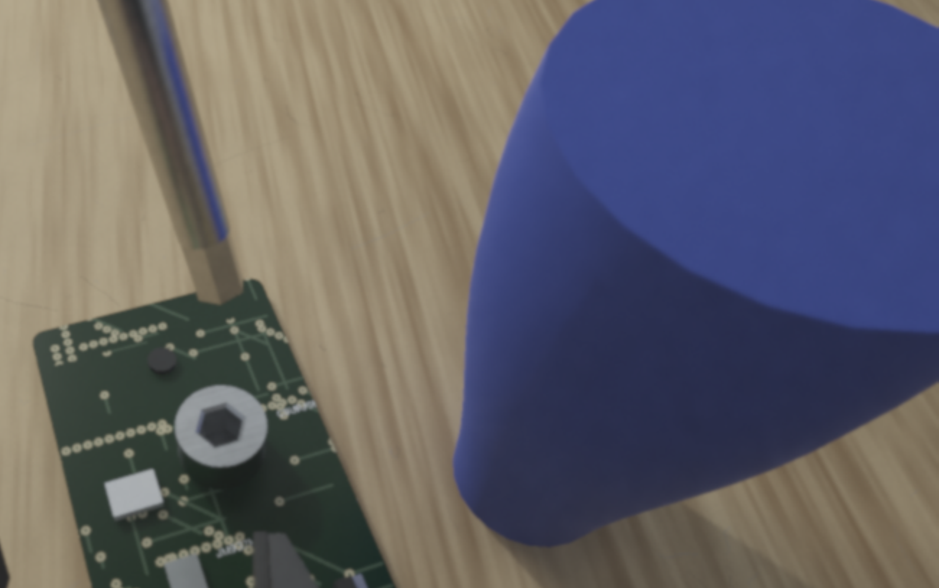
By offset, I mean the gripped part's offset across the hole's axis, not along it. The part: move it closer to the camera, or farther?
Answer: Closer
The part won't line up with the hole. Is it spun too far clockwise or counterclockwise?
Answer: It's spun 14° too far counterclockwise.
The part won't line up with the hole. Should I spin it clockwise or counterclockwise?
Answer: Spin it 14° clockwise.
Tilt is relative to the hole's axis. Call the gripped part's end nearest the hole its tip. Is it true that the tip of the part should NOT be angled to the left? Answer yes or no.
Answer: no
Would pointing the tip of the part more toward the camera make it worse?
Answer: Yes
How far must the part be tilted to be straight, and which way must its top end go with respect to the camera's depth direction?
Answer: 14 degrees, top end toward the camera
